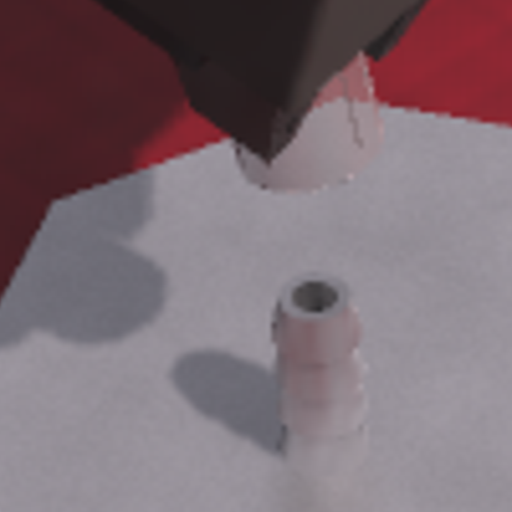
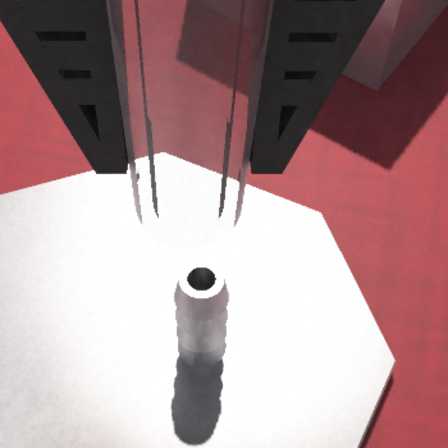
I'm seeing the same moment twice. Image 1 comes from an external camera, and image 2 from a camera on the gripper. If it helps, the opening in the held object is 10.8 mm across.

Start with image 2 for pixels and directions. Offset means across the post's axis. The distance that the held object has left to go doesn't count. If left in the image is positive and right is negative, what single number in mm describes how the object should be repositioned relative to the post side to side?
-2 mm
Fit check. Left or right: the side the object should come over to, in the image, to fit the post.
Right
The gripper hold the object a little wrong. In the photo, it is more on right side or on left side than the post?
Left side
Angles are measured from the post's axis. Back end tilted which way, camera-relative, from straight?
Toward the camera.
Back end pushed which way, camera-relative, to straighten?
Away from the camera.
